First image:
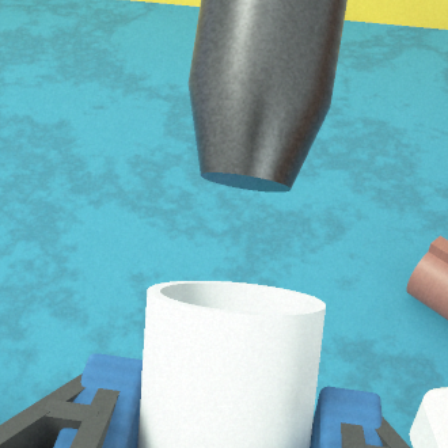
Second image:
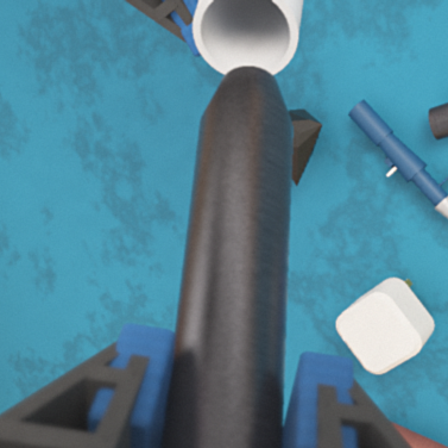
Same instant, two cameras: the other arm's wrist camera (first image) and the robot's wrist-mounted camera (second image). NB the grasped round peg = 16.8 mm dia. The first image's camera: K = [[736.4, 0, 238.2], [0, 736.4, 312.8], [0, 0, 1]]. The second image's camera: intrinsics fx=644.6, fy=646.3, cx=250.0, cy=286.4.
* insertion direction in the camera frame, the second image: [0.12, -0.79, 0.59]

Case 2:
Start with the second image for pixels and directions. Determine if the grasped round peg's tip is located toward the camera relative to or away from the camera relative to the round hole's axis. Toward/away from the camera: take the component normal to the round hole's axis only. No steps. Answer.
away

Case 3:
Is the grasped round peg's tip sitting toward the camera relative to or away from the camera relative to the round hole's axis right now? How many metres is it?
0.0021 m away
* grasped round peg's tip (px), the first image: (245, 182)

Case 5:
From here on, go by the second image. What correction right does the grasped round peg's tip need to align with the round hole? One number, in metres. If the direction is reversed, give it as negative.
-0.0029

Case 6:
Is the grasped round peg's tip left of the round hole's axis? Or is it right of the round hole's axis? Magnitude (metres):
0.0029 m right
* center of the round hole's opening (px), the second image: (245, 34)
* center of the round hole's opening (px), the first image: (236, 296)

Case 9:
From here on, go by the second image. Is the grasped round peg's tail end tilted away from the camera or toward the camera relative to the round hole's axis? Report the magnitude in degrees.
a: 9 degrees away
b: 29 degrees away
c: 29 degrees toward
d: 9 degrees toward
a

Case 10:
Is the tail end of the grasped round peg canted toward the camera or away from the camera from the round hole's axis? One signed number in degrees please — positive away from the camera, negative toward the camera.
9
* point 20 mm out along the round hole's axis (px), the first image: (252, 118)
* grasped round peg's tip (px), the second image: (249, 87)
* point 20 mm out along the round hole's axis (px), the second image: (230, 98)
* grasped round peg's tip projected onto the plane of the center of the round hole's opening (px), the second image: (257, 47)
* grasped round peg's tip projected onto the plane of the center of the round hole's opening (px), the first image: (236, 291)
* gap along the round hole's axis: 0.0129 m
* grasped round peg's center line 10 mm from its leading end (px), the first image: (259, 97)
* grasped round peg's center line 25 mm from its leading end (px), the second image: (241, 199)

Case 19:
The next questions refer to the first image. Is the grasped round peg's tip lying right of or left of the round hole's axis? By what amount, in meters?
0.0001 m left
